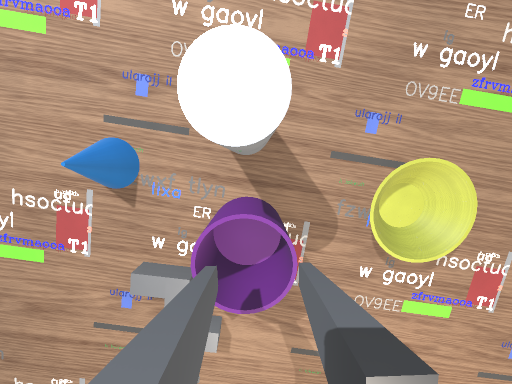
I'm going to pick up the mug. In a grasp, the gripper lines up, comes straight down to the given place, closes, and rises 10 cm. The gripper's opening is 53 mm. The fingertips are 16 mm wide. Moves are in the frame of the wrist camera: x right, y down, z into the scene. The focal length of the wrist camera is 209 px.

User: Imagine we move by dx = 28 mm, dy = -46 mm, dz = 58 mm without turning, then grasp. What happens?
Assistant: A finger hits the mug on the way in.

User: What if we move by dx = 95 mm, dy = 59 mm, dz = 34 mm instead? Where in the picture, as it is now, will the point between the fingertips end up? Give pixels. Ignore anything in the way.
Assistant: [374, 331]

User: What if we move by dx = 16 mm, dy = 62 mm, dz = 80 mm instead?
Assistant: [272, 304]
